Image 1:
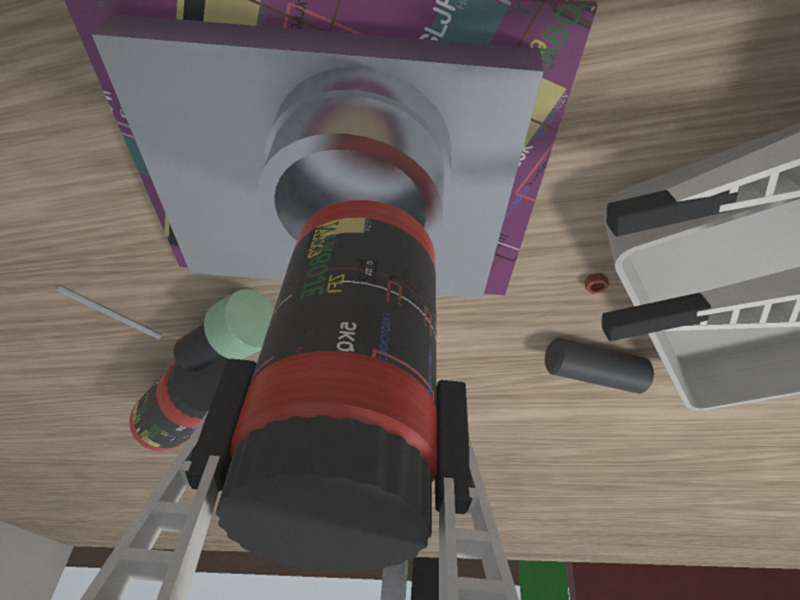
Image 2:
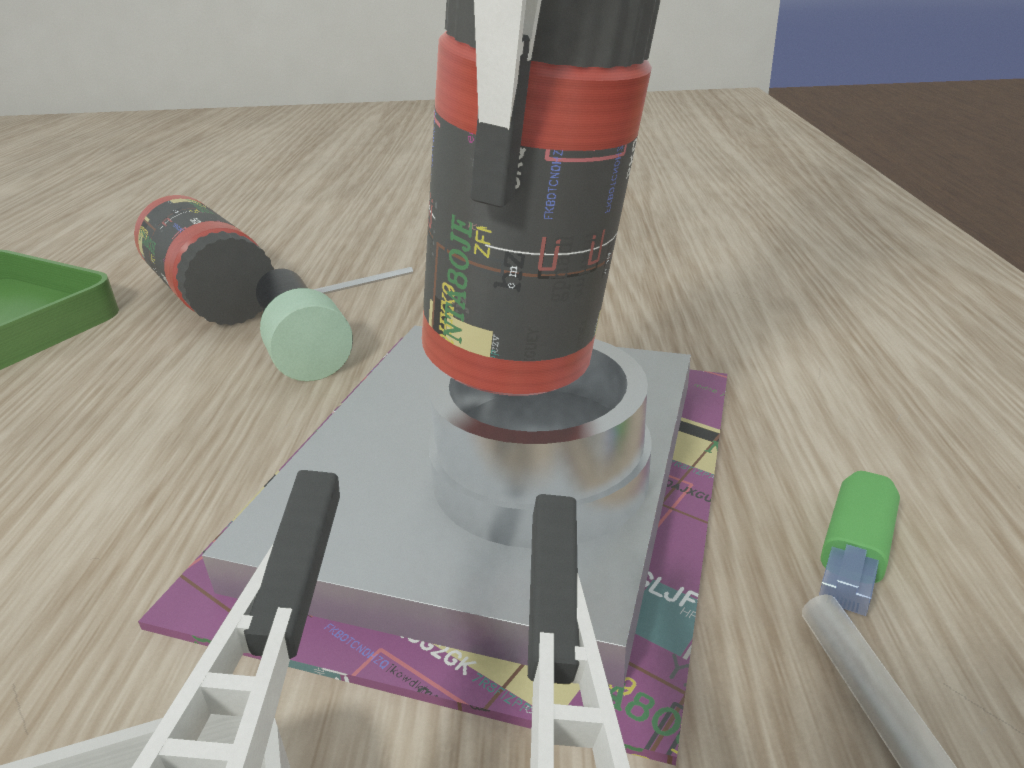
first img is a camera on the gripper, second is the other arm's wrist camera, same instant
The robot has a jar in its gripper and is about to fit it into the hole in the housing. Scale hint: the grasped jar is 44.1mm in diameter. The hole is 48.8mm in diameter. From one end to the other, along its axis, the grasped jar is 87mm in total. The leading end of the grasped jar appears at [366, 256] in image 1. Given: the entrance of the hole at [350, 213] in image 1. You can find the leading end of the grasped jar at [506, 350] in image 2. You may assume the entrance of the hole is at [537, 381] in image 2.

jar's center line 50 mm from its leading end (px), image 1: [347, 380]
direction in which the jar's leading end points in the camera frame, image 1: [0.05, -0.67, 0.74]
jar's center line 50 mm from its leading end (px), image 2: [531, 162]
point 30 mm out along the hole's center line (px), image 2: [534, 279]
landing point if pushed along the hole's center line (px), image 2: [508, 390]
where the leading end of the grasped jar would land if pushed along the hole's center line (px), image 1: [370, 229]

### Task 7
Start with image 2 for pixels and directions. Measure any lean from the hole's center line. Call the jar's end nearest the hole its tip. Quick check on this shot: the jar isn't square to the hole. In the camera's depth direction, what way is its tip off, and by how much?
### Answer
Away from the camera, 4.4°

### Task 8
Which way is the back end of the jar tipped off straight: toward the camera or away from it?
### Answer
The back end is tipped toward the camera.

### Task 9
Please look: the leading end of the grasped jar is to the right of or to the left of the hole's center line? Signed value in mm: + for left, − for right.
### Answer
8.1

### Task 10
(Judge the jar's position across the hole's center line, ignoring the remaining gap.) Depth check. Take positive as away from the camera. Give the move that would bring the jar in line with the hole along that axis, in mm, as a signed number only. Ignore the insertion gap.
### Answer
+4.2
